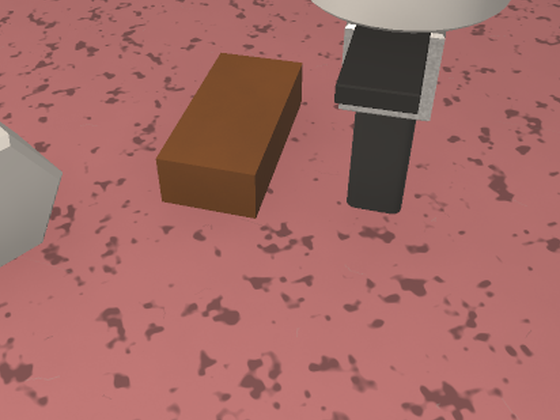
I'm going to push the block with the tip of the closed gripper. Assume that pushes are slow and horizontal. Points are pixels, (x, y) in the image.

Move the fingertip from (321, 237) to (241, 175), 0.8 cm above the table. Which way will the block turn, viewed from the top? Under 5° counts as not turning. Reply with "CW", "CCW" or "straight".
CW
